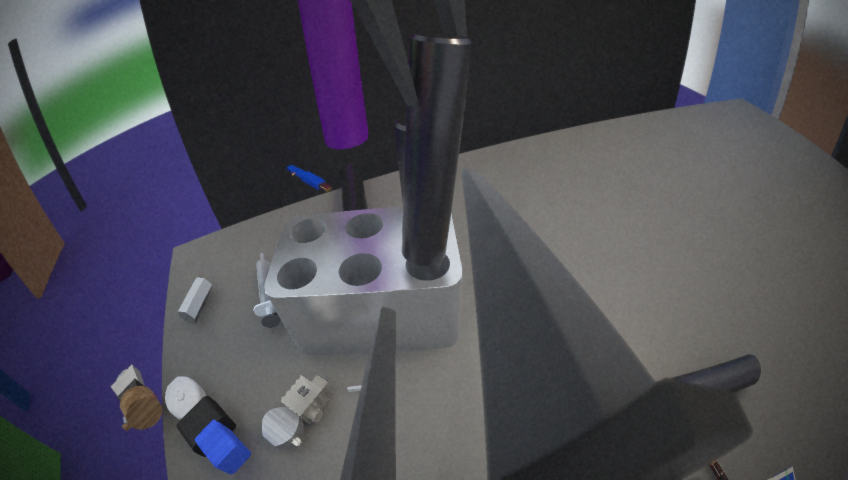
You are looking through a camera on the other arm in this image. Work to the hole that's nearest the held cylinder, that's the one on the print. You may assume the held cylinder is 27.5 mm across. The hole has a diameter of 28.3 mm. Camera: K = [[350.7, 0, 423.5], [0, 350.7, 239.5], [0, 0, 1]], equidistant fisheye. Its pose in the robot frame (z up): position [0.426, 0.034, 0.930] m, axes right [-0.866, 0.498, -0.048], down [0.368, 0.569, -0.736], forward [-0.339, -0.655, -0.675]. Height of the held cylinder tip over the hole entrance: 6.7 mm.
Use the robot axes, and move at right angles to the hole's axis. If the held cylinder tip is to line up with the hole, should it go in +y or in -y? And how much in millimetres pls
4 mm +y

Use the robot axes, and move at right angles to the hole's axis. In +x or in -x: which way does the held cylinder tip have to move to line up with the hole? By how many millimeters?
1 mm -x

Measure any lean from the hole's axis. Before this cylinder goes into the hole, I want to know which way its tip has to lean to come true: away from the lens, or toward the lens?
Away from the lens

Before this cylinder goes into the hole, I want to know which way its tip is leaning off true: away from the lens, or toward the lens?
Toward the lens

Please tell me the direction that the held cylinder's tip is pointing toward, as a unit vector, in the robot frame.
[0.12, -0.01, -0.99]

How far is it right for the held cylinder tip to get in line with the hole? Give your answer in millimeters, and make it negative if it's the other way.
2

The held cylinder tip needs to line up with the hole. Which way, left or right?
Right

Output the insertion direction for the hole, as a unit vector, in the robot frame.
[0.00, 0.00, -1.00]

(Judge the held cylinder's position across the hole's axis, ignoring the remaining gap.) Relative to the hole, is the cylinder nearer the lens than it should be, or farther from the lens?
Farther

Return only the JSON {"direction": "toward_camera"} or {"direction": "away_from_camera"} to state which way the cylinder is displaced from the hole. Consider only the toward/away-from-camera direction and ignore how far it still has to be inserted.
{"direction": "away_from_camera"}
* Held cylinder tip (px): (423, 253)
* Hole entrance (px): (427, 263)
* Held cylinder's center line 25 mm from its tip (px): (426, 221)
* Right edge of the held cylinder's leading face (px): (442, 253)
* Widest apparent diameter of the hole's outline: 44 px
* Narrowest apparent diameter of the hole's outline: 32 px
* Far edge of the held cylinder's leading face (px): (422, 241)
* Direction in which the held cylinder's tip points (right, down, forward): [-0.06, 0.77, 0.63]
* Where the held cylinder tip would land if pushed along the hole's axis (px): (424, 260)
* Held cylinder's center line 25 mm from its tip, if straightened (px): (421, 222)
